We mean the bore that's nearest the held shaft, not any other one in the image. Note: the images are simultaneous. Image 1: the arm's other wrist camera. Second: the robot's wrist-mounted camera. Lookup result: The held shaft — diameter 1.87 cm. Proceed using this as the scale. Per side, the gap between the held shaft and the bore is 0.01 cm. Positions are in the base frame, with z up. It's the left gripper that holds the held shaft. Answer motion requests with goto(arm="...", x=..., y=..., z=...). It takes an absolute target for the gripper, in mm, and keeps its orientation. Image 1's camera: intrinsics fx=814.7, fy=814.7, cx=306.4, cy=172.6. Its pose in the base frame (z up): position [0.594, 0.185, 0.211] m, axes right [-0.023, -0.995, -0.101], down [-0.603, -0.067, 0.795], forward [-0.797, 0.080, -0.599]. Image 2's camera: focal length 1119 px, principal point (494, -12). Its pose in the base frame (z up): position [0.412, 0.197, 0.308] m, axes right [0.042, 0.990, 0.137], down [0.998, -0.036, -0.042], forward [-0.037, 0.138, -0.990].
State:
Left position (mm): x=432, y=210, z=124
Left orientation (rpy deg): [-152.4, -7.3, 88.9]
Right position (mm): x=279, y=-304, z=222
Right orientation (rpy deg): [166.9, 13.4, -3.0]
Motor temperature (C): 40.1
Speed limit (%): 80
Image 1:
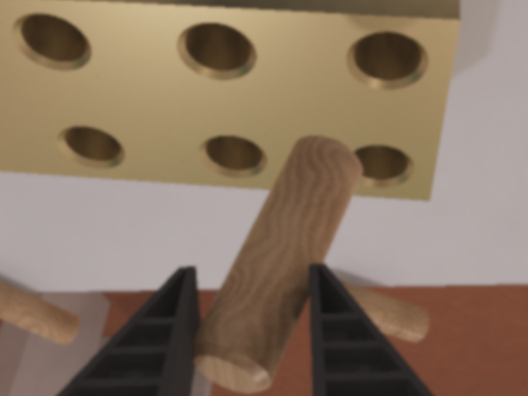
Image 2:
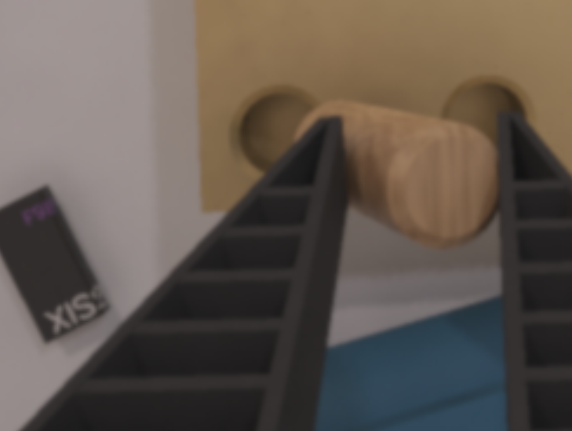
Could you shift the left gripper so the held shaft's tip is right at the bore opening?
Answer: goto(arm="left", x=432, y=197, z=90)
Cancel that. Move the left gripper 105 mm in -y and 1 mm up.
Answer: goto(arm="left", x=432, y=105, z=125)
